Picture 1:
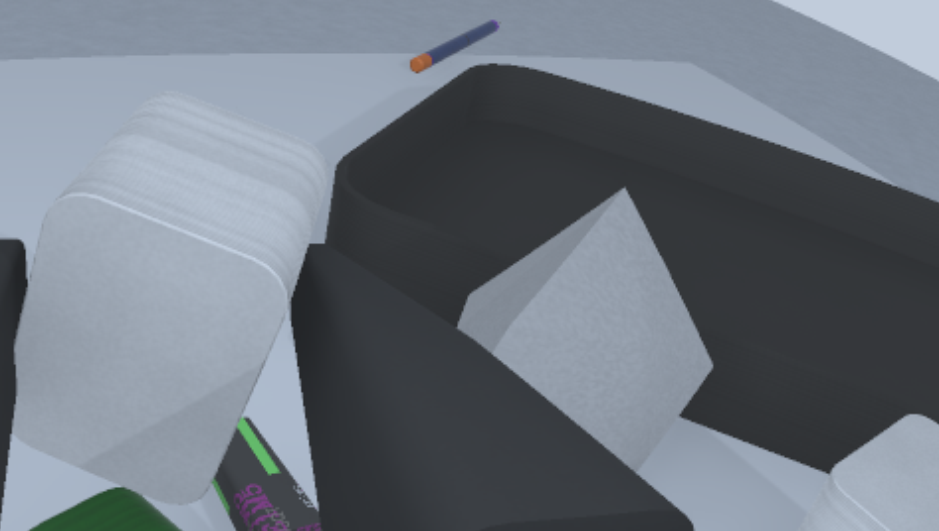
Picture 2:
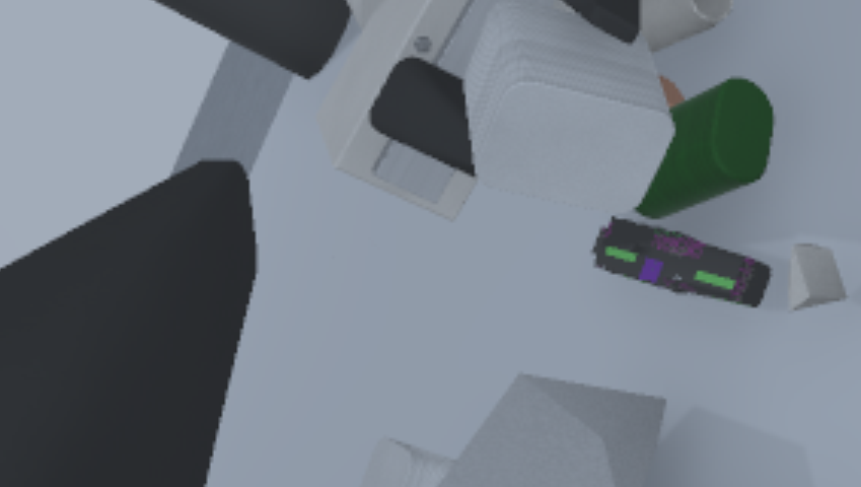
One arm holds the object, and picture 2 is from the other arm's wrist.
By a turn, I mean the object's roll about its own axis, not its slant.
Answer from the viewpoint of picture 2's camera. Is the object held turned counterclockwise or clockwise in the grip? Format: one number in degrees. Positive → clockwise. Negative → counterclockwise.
-14

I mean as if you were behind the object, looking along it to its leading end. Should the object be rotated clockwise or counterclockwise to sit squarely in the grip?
counterclockwise

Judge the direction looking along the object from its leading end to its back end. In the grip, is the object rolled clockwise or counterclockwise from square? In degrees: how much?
counterclockwise, 14°

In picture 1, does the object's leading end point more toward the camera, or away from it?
away

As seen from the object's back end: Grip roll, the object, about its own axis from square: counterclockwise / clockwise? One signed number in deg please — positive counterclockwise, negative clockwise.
-14
